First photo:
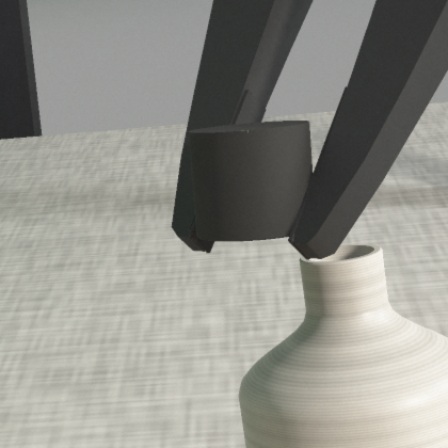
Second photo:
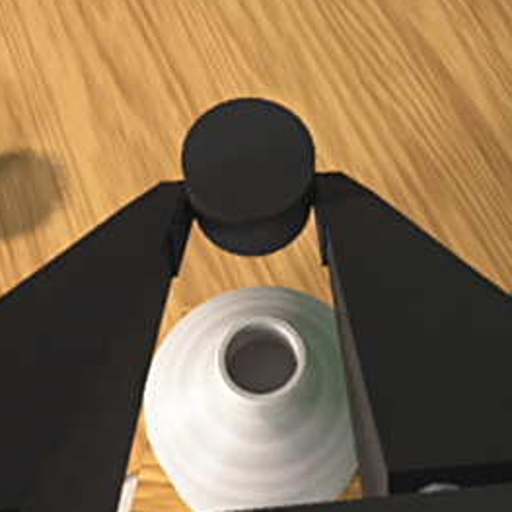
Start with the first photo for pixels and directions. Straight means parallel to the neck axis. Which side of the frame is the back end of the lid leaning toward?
Right
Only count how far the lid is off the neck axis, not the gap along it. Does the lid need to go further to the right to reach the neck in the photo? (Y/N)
Y
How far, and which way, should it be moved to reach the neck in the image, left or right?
17.7 mm right
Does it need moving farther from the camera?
Yes.
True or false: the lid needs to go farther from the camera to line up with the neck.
True
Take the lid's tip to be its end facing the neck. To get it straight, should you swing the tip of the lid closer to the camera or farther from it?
farther
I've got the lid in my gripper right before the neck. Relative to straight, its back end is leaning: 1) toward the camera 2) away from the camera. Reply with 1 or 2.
2
